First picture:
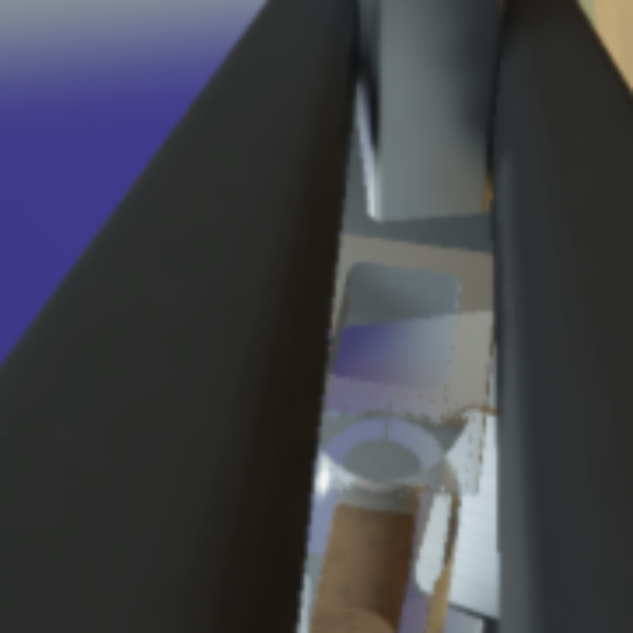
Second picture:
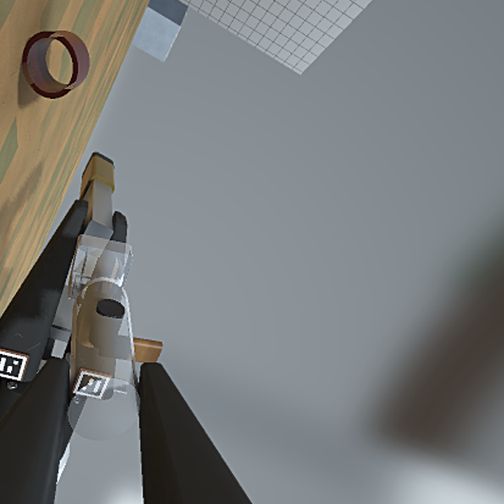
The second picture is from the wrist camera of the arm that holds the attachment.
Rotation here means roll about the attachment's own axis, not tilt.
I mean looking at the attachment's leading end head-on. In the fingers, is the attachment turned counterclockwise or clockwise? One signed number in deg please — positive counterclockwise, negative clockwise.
12
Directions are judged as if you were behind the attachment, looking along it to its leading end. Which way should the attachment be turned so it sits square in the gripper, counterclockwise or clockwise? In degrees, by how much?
counterclockwise, 12°
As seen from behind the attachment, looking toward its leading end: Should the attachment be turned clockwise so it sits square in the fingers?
no
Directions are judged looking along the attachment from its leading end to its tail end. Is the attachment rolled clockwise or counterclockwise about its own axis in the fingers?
counterclockwise
